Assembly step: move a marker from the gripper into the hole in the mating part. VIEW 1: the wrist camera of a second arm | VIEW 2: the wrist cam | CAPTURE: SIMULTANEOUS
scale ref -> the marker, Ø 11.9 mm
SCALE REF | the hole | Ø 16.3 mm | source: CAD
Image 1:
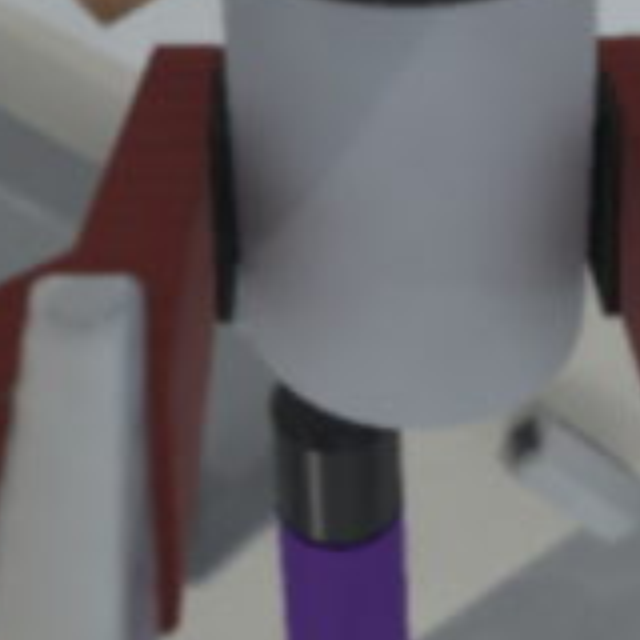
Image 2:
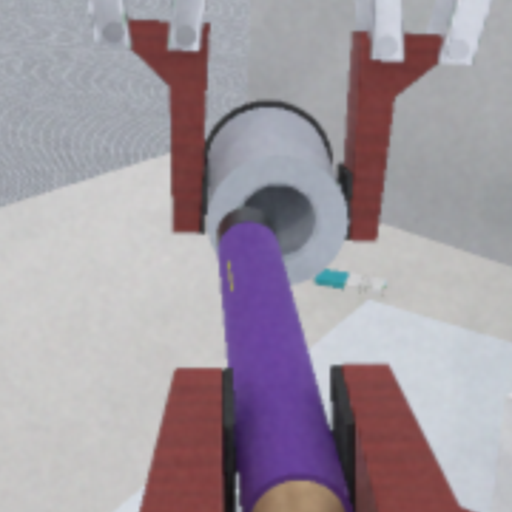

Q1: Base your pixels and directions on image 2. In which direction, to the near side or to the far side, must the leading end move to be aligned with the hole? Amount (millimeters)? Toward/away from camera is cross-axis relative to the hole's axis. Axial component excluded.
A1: Far side, 2.5 mm
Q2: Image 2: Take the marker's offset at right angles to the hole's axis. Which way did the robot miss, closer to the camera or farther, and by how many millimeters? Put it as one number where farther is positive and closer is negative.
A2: -2.5 mm
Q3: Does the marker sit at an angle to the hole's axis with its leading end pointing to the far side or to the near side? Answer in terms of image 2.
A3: Far side
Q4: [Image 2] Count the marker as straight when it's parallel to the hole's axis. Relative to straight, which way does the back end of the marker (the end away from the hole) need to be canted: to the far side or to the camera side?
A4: Far side
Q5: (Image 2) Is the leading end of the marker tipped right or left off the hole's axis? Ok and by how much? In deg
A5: Left, 2°
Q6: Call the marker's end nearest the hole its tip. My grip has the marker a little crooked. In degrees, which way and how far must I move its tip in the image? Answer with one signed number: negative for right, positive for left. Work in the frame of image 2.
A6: -2°
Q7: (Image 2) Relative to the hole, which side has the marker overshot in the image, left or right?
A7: Left
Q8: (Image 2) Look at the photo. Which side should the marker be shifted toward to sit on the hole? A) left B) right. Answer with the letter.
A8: B
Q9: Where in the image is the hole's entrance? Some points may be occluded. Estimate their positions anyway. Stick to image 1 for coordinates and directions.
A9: [412, 290]
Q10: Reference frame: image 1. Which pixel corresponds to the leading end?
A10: [333, 393]
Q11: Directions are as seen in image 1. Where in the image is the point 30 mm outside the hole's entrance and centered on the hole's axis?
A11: [415, 531]
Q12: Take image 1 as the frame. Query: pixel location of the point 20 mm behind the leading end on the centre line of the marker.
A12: [343, 564]
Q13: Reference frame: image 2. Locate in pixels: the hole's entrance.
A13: [277, 222]
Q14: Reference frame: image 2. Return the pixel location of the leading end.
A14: [245, 233]
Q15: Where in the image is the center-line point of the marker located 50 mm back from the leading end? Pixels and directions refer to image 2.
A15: [262, 326]
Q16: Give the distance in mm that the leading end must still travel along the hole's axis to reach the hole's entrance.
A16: 10.7 mm
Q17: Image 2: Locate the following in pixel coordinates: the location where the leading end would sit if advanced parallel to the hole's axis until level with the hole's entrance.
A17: [243, 215]
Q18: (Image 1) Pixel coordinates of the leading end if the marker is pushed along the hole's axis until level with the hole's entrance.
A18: [330, 302]
